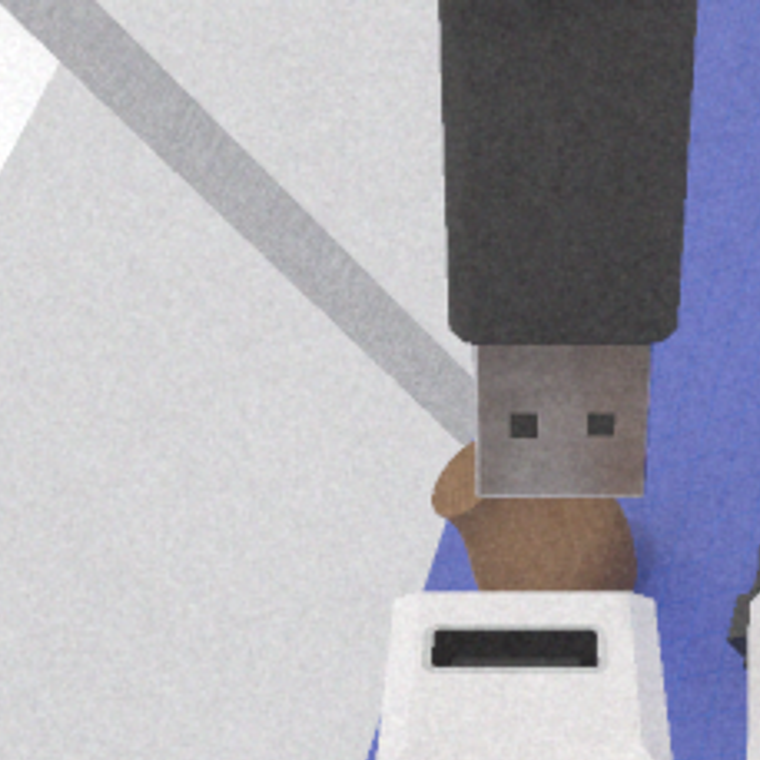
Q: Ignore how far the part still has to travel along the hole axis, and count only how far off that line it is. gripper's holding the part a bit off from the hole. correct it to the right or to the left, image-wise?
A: to the left

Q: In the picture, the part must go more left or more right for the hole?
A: More left

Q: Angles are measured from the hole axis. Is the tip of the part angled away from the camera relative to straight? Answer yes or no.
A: no

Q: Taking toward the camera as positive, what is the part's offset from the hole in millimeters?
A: -3 mm
